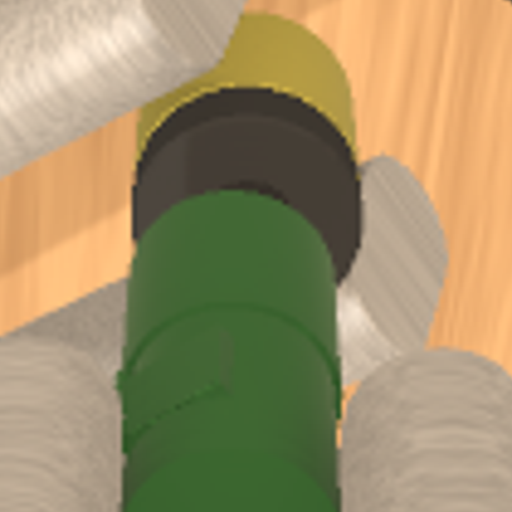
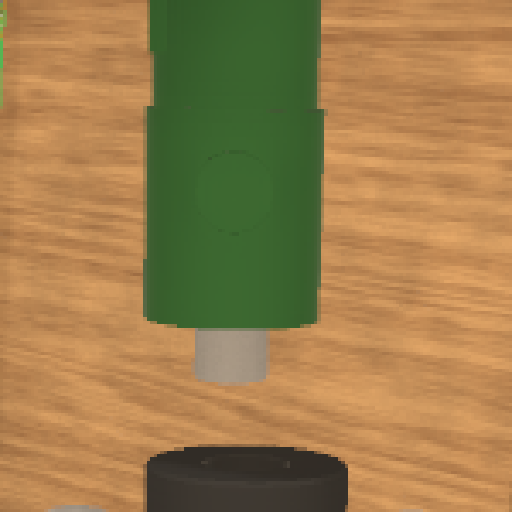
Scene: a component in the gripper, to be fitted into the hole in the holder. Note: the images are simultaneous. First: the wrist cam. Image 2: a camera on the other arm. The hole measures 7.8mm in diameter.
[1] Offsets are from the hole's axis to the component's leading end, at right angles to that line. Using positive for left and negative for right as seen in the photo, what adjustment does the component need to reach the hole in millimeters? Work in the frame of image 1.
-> -1.2 mm
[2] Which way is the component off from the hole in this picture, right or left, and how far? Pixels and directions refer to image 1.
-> Left, 1.2 mm
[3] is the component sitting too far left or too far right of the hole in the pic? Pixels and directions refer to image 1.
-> too far left
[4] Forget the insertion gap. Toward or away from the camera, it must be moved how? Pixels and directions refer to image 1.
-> Away from the camera
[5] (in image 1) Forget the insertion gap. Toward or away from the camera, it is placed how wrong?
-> Too much toward the camera
